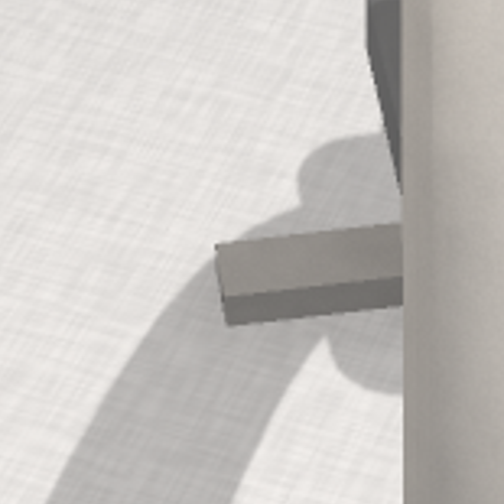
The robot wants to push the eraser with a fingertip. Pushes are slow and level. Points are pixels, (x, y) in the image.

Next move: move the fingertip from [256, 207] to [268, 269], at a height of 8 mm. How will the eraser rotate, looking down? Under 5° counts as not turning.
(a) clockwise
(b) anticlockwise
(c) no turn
b
